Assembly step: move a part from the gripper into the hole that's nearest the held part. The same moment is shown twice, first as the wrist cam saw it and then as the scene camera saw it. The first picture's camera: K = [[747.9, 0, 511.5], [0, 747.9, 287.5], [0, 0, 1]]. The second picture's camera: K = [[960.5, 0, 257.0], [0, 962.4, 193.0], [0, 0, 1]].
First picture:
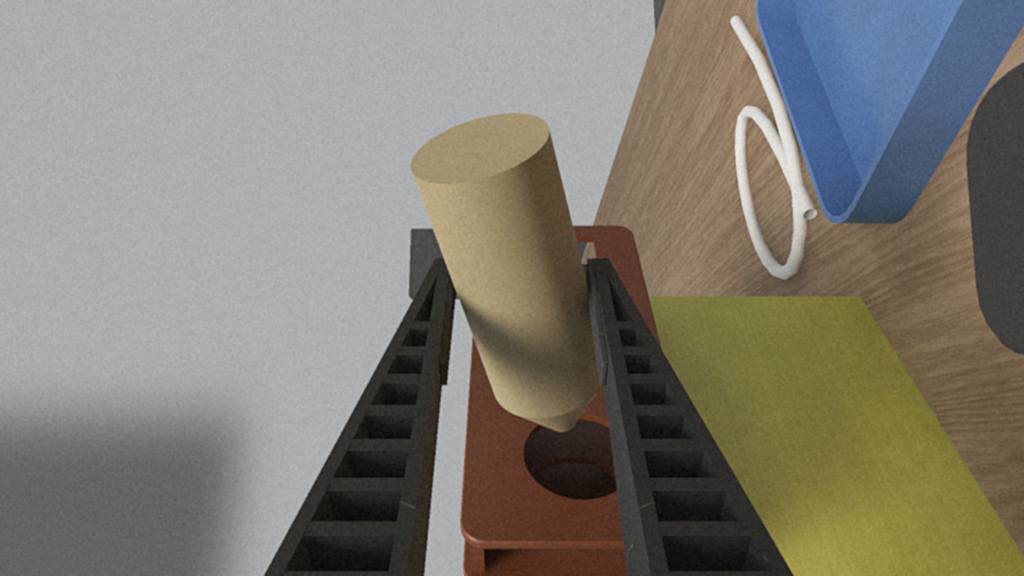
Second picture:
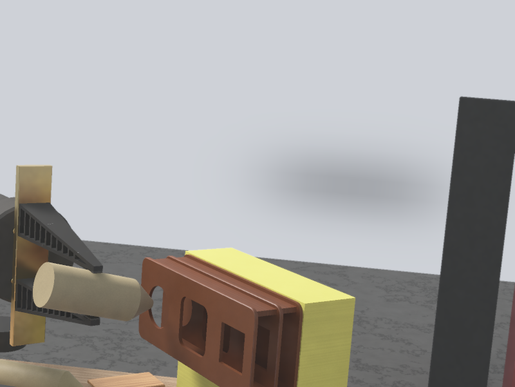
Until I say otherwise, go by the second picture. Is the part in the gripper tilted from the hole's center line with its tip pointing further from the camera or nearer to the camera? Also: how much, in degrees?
Further, 5°
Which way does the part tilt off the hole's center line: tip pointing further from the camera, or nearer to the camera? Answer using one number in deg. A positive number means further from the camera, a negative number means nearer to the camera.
5
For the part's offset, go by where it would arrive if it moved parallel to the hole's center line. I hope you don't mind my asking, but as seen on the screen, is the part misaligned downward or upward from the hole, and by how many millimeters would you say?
Upward, 2.6 mm
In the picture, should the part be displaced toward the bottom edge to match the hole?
Yes
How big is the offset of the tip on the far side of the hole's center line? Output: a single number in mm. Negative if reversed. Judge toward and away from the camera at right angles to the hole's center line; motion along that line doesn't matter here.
-4.2
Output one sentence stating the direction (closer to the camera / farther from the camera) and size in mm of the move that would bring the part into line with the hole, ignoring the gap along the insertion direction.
Move it 4.2 mm farther from the camera.
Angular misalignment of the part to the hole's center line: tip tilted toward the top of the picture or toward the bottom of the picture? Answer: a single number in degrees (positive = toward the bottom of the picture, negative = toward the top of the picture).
14
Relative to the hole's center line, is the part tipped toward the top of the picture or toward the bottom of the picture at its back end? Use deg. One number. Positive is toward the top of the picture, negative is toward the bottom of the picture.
14
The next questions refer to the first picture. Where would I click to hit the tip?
(563, 422)
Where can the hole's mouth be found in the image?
(579, 453)
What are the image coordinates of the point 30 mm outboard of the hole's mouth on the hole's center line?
(587, 357)
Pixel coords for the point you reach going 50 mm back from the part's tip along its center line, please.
(510, 247)
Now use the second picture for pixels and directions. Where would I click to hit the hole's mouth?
(158, 307)
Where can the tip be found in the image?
(150, 303)
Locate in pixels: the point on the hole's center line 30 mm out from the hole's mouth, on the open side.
(114, 312)
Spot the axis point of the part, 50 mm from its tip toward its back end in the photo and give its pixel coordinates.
(78, 290)
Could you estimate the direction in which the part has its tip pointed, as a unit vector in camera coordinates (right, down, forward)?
[0.78, 0.22, 0.59]
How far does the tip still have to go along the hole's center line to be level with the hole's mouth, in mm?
7.1 mm
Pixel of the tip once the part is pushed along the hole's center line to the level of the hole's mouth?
(161, 302)
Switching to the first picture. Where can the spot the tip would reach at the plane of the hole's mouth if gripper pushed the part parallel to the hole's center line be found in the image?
(562, 443)
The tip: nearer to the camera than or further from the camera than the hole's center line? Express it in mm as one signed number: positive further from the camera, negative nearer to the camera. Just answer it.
2.8
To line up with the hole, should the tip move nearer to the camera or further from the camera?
Nearer
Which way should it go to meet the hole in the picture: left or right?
Right
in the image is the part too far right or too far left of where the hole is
too far left
